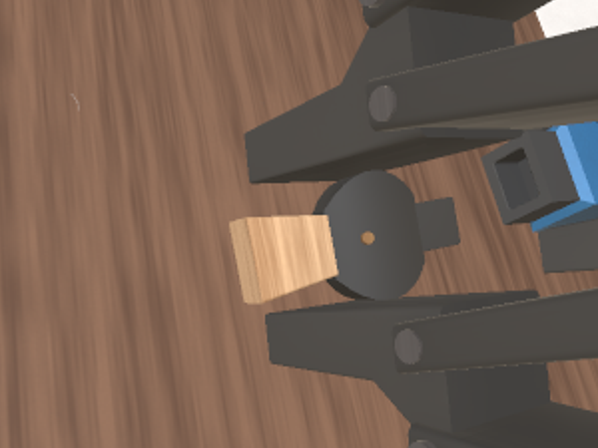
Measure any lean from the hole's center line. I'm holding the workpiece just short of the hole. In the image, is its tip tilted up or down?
Up
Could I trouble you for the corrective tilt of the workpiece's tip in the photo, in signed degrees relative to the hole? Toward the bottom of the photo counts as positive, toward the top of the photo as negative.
+7°
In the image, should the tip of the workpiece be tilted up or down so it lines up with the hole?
down
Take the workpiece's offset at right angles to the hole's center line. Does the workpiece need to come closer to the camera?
Yes.
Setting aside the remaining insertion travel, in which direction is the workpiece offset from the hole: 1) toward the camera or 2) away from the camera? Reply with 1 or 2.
2
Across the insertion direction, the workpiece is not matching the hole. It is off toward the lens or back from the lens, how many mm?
Back from the lens, 6 mm.
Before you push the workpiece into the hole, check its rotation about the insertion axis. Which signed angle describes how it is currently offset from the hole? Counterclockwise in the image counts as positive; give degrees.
-15°
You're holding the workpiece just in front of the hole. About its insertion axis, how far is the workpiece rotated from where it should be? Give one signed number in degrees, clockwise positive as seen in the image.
+15°
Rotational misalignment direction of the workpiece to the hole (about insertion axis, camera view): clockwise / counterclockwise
clockwise
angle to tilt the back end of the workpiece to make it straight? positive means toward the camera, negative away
+20°
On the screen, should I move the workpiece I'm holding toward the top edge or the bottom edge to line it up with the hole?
top
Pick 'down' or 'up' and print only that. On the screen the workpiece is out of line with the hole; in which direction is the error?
down
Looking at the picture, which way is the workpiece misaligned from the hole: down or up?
Down
